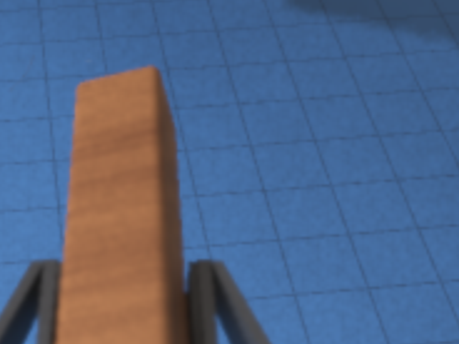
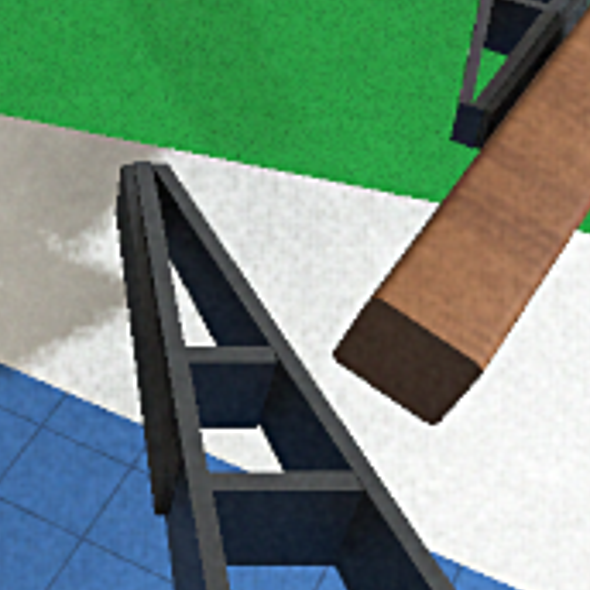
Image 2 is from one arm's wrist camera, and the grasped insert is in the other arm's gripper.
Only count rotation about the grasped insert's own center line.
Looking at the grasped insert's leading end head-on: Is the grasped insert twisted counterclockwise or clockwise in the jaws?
Clockwise
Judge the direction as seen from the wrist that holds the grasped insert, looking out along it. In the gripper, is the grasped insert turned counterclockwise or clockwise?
Counterclockwise
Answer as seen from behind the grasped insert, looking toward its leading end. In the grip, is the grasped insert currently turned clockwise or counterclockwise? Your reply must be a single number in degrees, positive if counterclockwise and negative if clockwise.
15
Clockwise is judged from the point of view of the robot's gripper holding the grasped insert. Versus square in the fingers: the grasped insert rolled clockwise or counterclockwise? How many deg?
Counterclockwise, 15 deg
